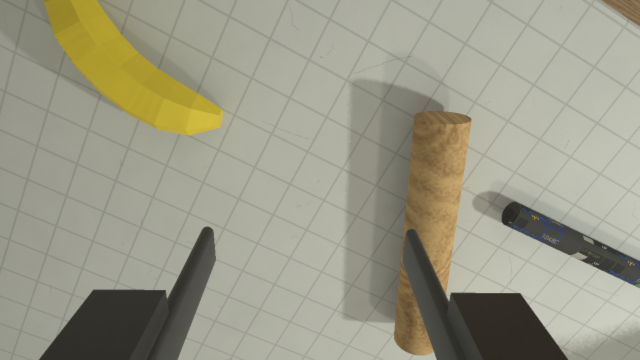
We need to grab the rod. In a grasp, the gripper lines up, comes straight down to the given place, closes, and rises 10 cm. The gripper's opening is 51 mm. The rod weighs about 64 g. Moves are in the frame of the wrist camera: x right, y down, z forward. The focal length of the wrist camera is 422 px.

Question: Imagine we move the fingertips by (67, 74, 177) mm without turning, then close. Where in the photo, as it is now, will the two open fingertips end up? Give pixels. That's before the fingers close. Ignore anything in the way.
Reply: (376, 313) and (450, 313)

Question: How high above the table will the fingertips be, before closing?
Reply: 4 mm

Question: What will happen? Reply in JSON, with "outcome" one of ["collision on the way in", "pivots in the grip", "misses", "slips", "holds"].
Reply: {"outcome": "holds"}

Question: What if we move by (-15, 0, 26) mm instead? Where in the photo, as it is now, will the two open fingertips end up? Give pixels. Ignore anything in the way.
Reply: (188, 232) and (342, 233)

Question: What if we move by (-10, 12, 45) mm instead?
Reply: (218, 257) and (354, 258)

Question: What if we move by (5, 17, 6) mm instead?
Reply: (237, 299) and (416, 301)

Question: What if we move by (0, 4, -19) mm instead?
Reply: (194, 273) and (420, 276)
